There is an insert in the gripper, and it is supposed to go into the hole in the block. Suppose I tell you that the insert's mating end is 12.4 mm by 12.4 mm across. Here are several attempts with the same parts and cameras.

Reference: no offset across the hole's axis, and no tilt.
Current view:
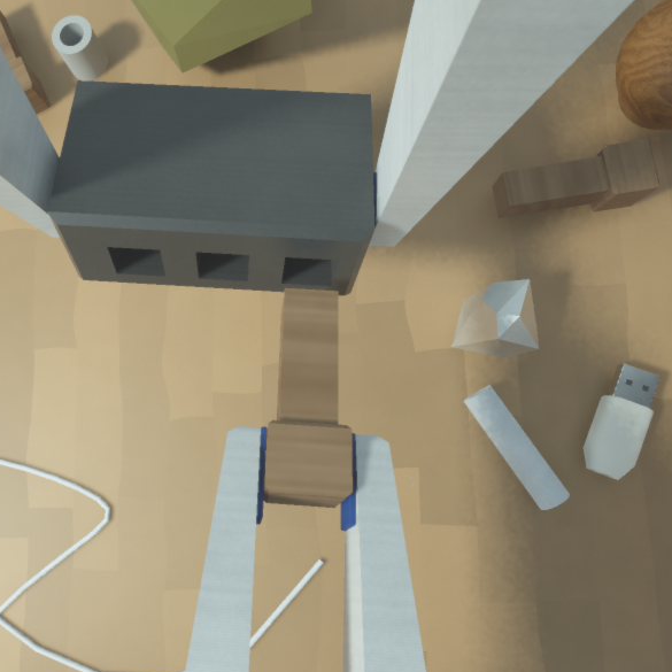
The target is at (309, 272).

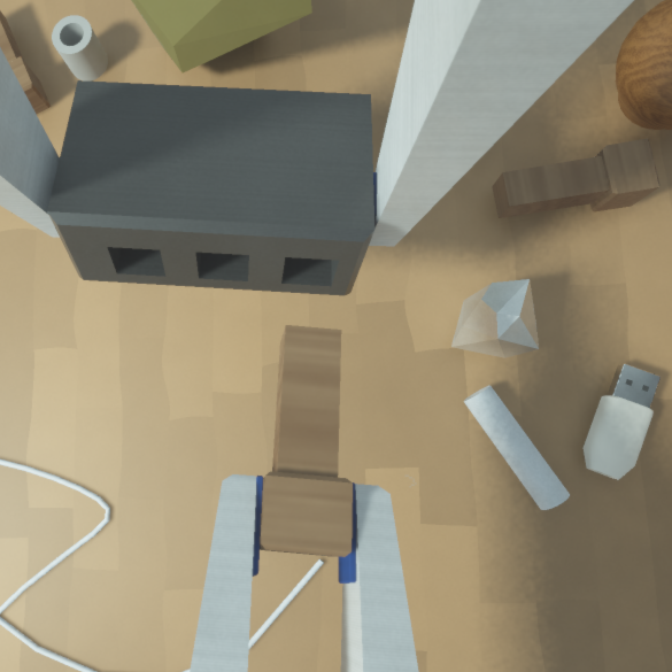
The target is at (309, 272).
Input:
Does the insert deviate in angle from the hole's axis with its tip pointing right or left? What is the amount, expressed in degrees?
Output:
Right, 1 degree
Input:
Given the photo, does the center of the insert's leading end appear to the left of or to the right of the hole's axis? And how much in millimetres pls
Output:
Right, 0.4 mm
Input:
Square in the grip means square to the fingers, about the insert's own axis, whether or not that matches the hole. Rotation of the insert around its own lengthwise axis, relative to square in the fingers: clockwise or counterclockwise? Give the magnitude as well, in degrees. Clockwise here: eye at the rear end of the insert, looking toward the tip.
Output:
0 degrees
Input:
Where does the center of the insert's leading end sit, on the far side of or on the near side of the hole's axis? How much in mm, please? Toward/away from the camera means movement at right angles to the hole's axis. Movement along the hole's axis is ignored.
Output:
Near side, 3.1 mm
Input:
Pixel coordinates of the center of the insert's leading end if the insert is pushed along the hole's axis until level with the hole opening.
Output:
(311, 266)
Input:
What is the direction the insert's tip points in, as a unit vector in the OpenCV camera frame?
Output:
[0.09, -0.94, 0.34]

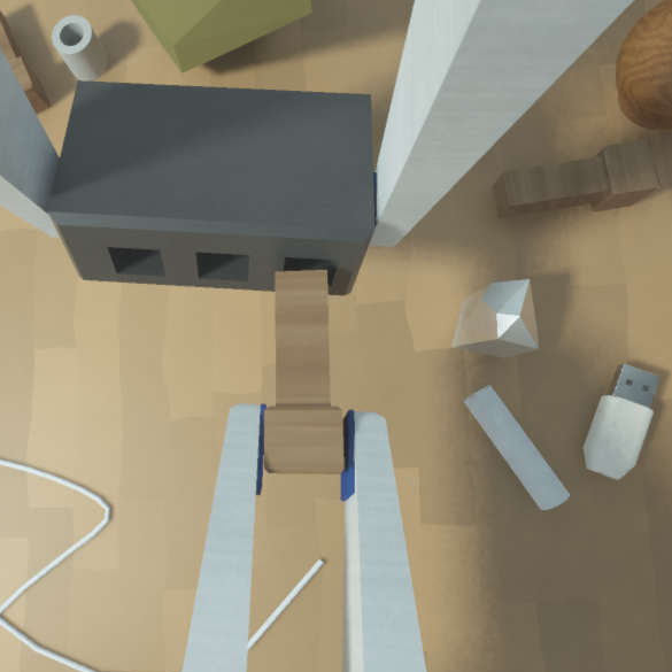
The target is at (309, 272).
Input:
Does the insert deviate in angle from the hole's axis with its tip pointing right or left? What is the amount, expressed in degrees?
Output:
Left, 2 degrees
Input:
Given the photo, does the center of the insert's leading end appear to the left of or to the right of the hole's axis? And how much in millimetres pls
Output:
Left, 1.8 mm
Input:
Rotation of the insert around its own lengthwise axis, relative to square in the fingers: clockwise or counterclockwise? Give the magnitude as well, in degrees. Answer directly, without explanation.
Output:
Counterclockwise, 7 degrees
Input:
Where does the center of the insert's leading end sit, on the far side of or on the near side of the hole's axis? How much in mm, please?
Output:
Far side, 0.6 mm
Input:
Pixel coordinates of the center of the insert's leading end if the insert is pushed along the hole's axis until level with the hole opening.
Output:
(301, 273)
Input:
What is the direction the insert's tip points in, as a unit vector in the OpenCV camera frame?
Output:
[0.01, -0.98, 0.21]

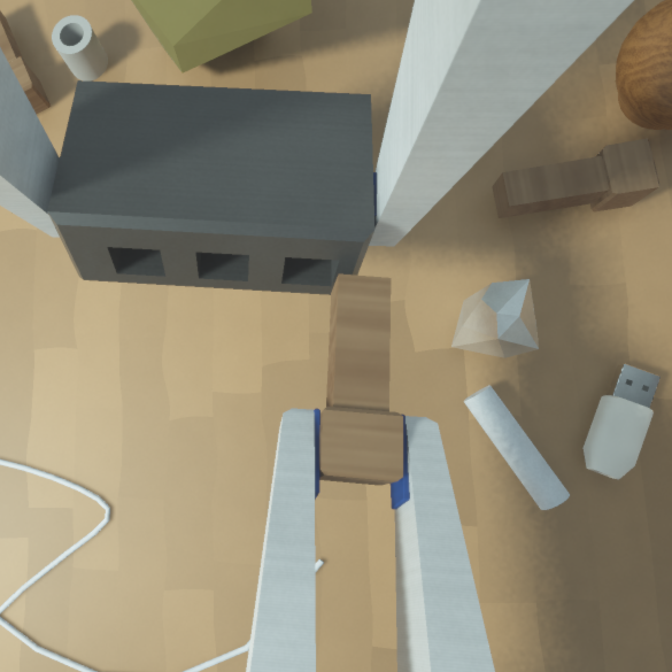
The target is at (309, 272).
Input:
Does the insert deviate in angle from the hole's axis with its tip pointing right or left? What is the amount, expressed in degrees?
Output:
Right, 2 degrees
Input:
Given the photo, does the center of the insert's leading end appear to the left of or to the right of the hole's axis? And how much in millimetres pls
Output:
Right, 12.4 mm
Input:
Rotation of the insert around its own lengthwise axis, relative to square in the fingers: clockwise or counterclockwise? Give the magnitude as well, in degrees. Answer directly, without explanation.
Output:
0 degrees
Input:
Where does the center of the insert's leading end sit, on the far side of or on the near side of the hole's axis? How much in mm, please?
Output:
Far side, 3.0 mm
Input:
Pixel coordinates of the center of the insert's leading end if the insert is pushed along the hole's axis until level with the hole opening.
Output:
(359, 277)
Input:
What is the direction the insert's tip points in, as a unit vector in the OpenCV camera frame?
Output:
[0.09, -0.96, 0.28]

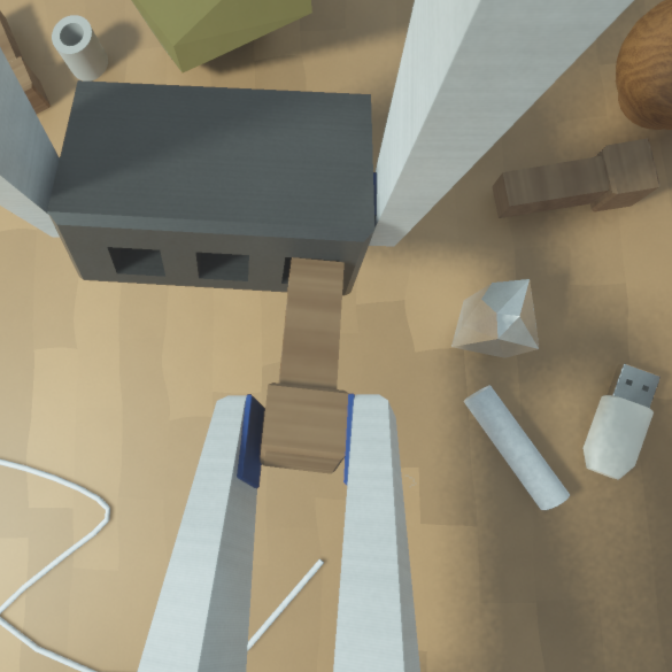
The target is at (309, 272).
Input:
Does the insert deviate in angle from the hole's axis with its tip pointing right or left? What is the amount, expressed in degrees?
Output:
Right, 3 degrees
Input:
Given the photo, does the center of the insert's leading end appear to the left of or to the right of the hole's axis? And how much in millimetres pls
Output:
Right, 1.5 mm
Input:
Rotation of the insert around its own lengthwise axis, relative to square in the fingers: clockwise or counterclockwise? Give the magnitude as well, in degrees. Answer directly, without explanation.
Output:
Clockwise, 21 degrees
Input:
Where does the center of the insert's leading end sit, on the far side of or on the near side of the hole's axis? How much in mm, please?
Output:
Near side, 0.5 mm
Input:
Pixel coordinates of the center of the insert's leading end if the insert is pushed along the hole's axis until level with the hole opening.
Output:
(315, 271)
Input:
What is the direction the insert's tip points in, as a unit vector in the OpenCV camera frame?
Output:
[0.12, -0.91, 0.39]

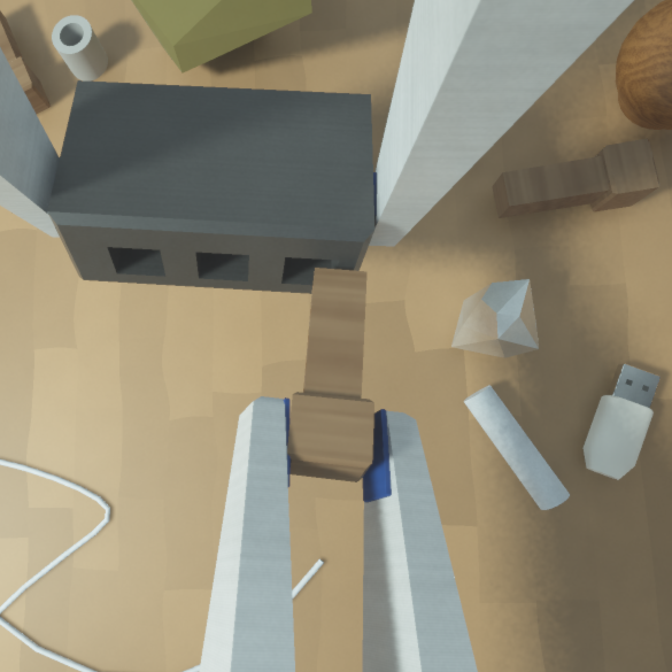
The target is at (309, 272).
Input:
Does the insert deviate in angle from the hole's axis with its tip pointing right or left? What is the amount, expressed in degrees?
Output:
Right, 3 degrees
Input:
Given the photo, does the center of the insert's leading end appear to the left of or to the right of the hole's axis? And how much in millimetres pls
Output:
Right, 7.2 mm
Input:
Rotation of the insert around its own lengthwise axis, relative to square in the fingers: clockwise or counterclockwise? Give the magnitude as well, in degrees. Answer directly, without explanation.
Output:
Counterclockwise, 18 degrees
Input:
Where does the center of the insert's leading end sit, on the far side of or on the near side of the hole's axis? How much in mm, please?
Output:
Far side, 2.3 mm
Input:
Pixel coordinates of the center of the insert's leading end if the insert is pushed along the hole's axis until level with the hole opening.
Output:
(338, 276)
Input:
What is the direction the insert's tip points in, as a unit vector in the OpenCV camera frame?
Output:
[0.13, -0.91, 0.39]

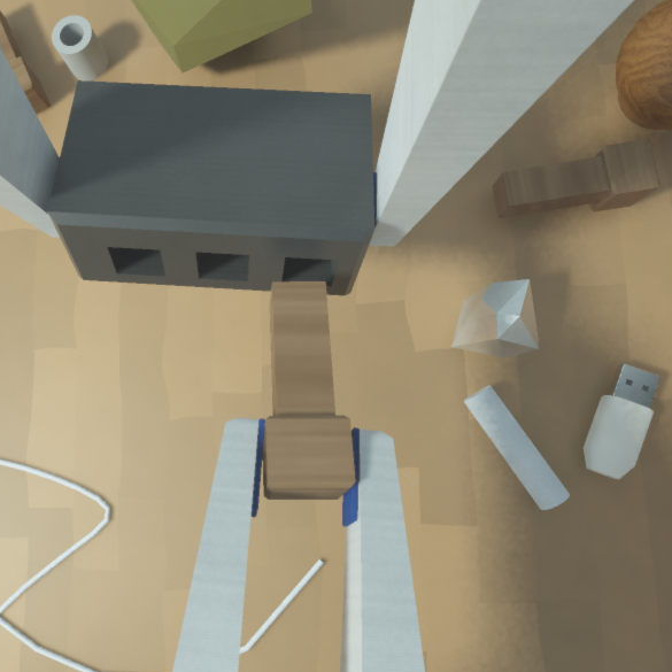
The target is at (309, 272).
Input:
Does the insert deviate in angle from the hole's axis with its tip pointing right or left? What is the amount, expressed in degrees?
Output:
Left, 4 degrees
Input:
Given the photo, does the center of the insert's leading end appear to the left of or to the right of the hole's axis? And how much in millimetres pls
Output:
Left, 3.0 mm
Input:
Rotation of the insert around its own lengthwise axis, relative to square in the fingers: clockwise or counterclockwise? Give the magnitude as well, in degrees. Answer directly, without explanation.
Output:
0 degrees
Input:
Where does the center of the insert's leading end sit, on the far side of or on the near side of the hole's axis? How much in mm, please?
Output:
Near side, 2.1 mm
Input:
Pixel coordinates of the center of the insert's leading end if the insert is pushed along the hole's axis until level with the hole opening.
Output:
(297, 267)
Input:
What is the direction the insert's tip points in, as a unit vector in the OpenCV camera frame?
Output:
[0.00, -0.92, 0.39]

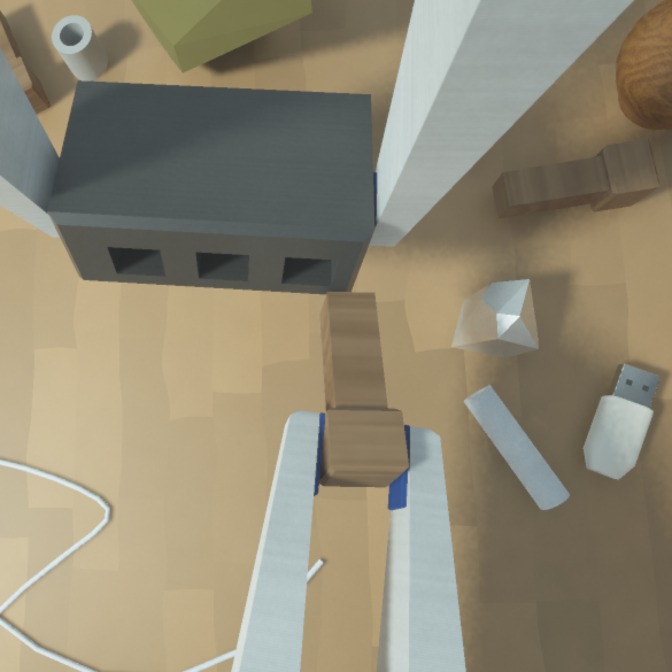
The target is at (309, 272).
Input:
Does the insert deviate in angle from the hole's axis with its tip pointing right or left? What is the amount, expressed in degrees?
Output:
Left, 4 degrees
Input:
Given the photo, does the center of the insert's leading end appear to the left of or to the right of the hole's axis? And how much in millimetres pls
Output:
Right, 9.6 mm
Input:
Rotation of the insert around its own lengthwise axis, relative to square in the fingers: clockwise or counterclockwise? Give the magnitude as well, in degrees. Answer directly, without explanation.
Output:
0 degrees
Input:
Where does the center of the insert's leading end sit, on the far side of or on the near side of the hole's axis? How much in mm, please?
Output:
Far side, 15.6 mm
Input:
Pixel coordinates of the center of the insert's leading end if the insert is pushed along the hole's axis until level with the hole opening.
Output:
(346, 301)
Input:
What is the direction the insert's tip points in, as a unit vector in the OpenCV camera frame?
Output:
[0.01, -0.90, 0.44]
